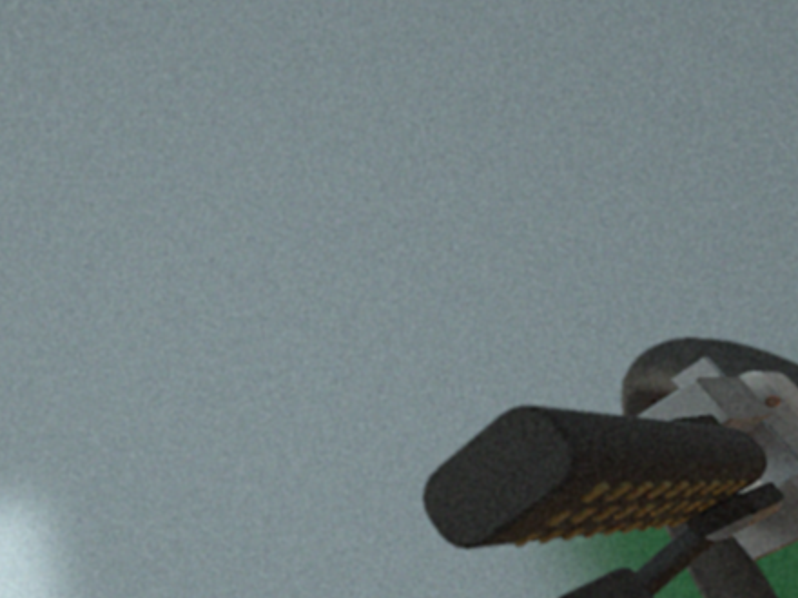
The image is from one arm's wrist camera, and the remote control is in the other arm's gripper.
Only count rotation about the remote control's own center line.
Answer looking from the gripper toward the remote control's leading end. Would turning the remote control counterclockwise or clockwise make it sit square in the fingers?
Counterclockwise
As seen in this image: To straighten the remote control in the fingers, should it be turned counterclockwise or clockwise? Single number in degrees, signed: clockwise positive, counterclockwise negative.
+3
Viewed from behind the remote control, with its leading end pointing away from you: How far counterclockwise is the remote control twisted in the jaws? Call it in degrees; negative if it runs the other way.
-3
